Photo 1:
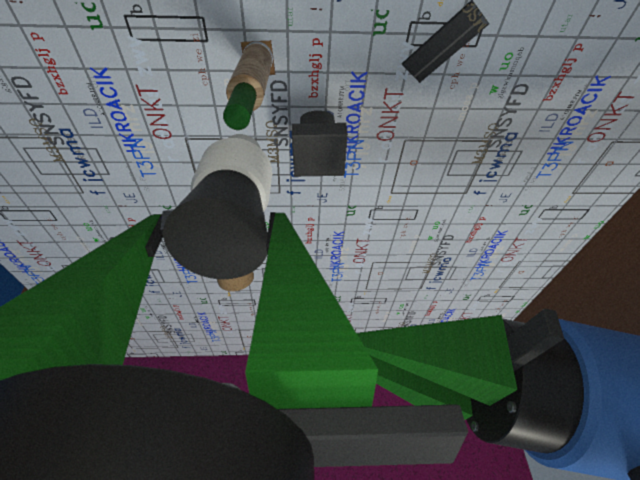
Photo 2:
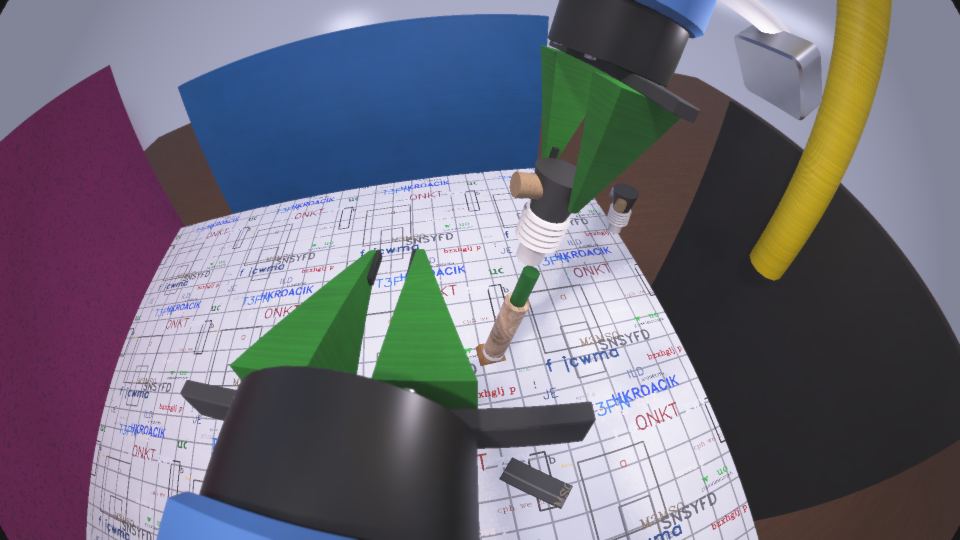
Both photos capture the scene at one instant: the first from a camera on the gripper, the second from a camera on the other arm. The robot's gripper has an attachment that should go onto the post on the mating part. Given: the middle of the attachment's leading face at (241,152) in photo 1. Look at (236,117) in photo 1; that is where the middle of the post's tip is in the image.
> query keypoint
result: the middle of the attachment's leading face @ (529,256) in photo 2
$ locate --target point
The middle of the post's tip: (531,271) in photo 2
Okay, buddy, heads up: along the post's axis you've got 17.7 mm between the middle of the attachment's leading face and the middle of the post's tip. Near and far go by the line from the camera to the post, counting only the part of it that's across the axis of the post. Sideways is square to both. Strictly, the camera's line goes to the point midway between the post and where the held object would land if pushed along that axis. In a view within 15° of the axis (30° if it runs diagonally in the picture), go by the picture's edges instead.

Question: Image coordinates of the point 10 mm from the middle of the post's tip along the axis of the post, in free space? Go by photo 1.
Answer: (233,126)

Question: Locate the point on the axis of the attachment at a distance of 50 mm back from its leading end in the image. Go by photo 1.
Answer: (223,217)

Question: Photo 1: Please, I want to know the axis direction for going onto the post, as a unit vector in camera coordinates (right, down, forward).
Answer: [-0.03, -0.62, 0.78]

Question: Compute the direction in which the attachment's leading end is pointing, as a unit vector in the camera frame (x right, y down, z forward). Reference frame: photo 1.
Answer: [-0.03, -0.62, 0.78]

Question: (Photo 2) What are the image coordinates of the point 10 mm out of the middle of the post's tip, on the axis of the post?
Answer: (536,261)

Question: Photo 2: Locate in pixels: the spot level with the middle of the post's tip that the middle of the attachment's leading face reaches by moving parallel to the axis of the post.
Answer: (520,275)

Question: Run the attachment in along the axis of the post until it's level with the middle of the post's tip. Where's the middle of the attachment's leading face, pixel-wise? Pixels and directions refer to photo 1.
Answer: (246,136)

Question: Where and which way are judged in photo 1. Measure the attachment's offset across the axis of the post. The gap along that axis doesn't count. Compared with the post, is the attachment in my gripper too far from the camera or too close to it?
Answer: It's too far from the camera.

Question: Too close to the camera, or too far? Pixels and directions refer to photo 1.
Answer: Too far.
